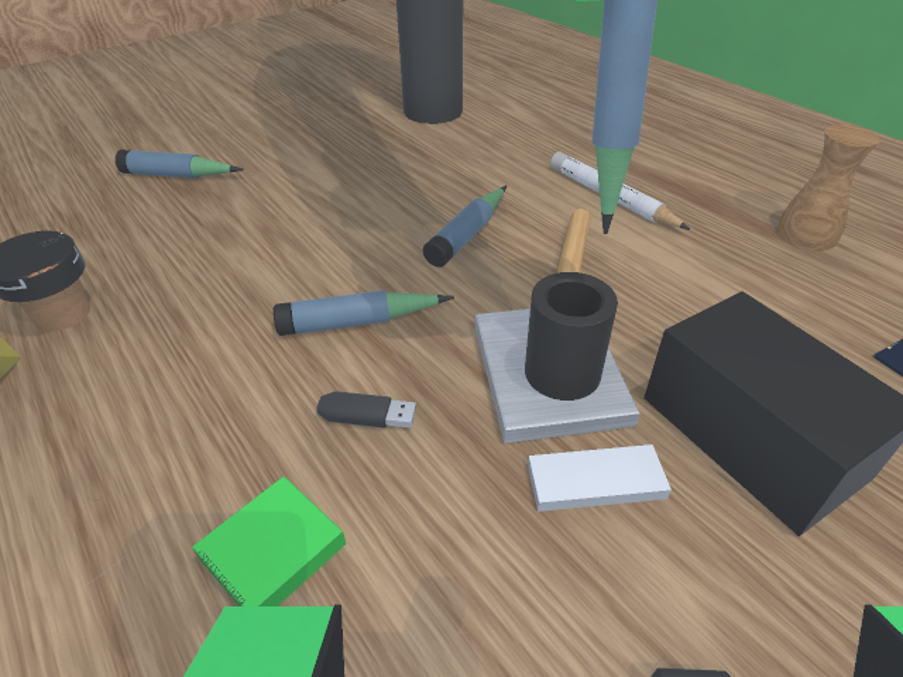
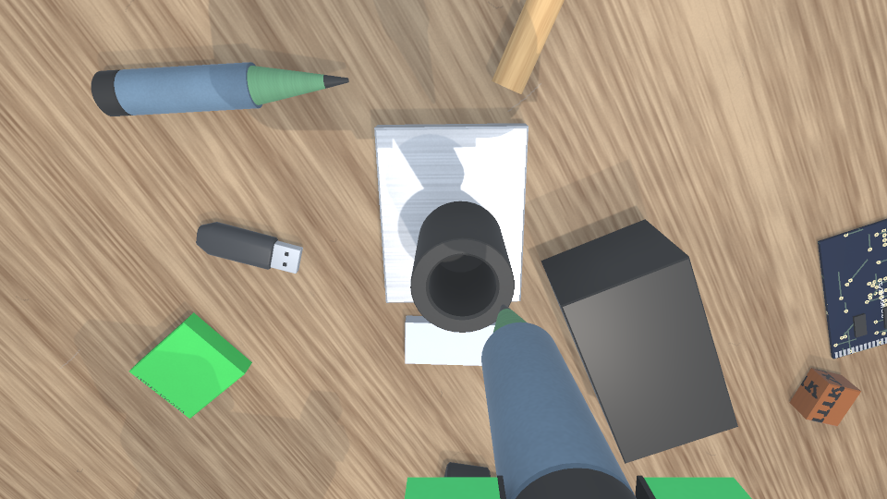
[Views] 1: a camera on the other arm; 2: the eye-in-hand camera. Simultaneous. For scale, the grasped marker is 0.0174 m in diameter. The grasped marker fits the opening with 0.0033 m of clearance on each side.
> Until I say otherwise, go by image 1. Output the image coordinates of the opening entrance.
x=574, y=297
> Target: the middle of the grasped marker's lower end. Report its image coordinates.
x=605, y=233
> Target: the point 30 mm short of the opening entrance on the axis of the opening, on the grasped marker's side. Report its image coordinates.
x=583, y=238
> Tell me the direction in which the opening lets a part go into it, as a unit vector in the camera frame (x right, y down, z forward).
[0.01, 0.73, 0.68]
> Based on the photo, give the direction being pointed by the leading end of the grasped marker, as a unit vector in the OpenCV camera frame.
[0.03, 0.83, 0.55]
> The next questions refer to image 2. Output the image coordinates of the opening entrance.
x=462, y=287
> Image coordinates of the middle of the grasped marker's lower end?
x=503, y=307
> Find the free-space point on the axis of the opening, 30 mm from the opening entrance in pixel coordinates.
x=464, y=331
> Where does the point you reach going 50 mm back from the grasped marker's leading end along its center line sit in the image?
x=528, y=385
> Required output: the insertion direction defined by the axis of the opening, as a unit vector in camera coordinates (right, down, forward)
[0.00, -0.37, 0.93]
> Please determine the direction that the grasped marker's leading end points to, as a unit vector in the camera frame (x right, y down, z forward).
[0.00, -0.21, 0.98]
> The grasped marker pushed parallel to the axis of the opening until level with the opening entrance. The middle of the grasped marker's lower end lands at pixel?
x=495, y=270
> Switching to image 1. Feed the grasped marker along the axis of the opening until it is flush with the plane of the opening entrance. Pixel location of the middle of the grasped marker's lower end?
x=595, y=285
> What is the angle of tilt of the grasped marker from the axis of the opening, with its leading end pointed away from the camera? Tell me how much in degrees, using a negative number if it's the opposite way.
-9
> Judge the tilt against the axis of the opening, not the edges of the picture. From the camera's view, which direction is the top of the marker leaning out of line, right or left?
Left
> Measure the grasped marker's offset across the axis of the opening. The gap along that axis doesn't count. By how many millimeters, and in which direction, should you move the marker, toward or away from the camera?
10.4 mm toward the camera
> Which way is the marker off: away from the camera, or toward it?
away
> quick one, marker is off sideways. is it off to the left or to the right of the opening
to the right
